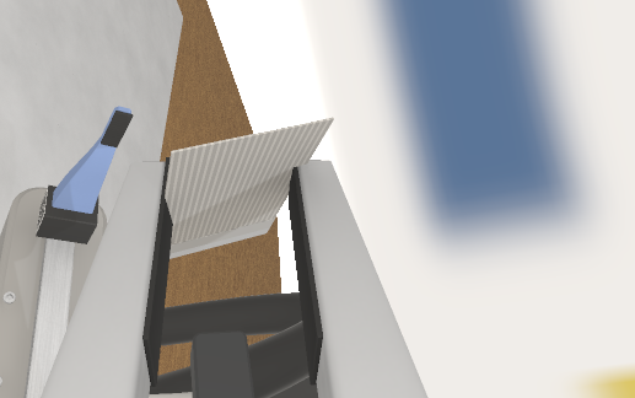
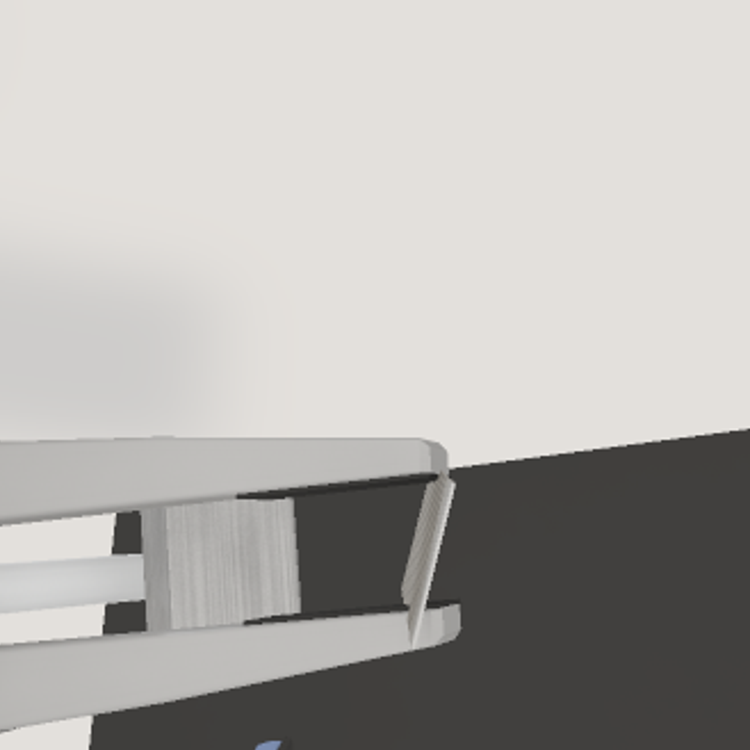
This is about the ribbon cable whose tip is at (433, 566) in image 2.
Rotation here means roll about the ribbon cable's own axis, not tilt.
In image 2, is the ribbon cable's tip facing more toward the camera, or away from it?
toward

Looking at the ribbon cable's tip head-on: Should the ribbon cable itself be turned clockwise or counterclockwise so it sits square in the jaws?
counterclockwise

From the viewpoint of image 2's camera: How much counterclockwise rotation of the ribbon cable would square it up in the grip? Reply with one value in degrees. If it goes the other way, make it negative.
18
